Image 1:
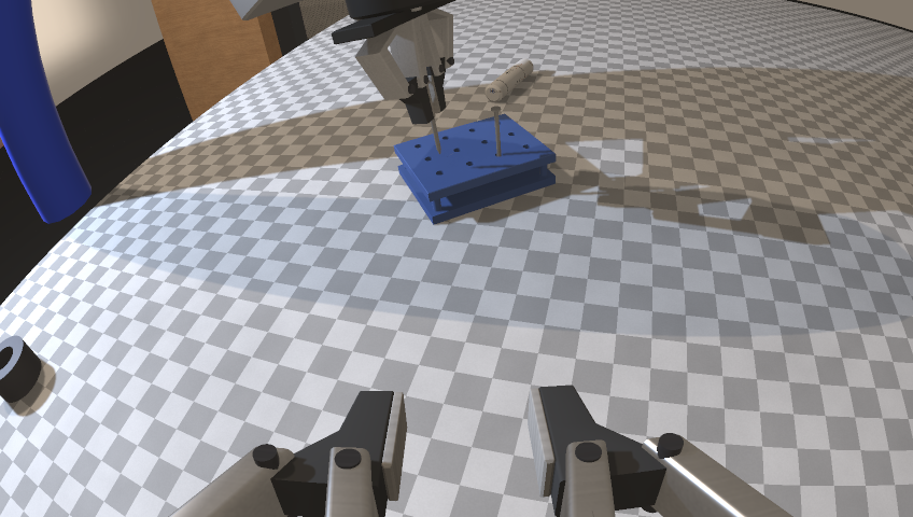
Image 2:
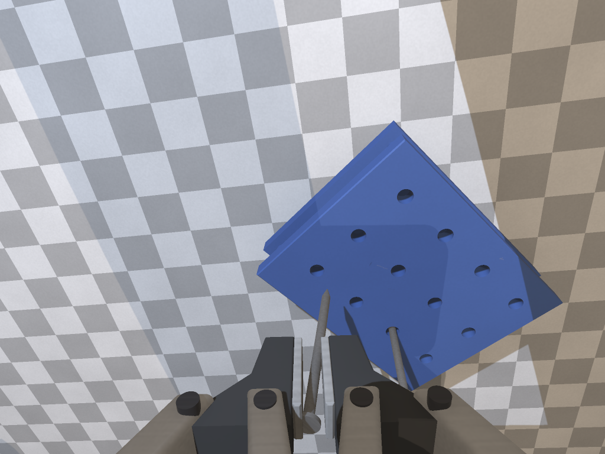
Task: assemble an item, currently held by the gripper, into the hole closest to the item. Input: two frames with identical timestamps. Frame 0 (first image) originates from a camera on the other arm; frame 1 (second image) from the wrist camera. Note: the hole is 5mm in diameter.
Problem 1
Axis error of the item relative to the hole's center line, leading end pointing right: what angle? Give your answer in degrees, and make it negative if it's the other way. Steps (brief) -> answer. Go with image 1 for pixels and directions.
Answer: Leading end at x=440, y=154
20 mm back along its center line: x=433, y=125
If it were straight, that would be at x=435, y=123
The difference has a component of 2.0 px left
At about 1.8 px/mm, that's 2.0 / 1.8 = 1.1 mm
Its rear end leans asin(1.1 / 20) = 3° that way, so its leading end points right
So: +3
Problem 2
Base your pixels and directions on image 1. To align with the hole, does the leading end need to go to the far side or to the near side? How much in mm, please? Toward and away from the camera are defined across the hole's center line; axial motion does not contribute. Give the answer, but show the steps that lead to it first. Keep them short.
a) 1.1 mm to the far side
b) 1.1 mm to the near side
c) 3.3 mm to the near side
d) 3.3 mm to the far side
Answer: Image 1: leading end at x=440, y=154, hole at x=440, y=172
Image 2: leading end at x=327, y=289, hole at x=317, y=270
Let g be the gap along the axis, d the offset away from image 1's camera, and s the offset to the right in image 1
s ≈ 1.6 mm
In image 1 it looks 10.5 mm out along the axis: 0.85 g + 0.52 d = 10.5
In image 2 it looks 3.6 mm across the axis (right is positive): 0.85 d + 0.52 s = 3.6
Solving: g = 10.4 mm, d = 3.3 mm
So: c
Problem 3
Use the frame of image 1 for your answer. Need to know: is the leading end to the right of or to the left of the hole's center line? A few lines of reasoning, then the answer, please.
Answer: Leading end at x=440, y=154, hole at x=440, y=172
Gap along the axis ≈ 10.4 mm
Pushed straight in, it lands at x=442, y=169
Its miss has a component of 2.7 px right
Scale that way ≈ 1.71 px/mm
Offset = 2.7 / 1.71 = 1.6 mm
So: right
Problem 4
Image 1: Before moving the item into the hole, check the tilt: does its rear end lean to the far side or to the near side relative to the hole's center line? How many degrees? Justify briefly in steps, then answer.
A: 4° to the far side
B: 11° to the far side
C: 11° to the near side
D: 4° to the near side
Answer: Leading end at x=440, y=154
20 mm back along its center line: x=433, y=125
If it were straight, that would be at x=435, y=123
The difference has a component of 1.0 px to the near side
At about 0.78 px/mm, that's 1.0 / 0.78 = 1.3 mm
Its rear end leans asin(1.3 / 20) = 4° that way, so its leading end points to the far side
So: D
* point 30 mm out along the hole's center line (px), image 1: x=433, y=127
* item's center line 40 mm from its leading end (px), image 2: x=311, y=395
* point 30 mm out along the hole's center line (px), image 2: x=313, y=334
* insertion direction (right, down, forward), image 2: [0.06, -0.48, 0.87]
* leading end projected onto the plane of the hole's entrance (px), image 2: x=327, y=270
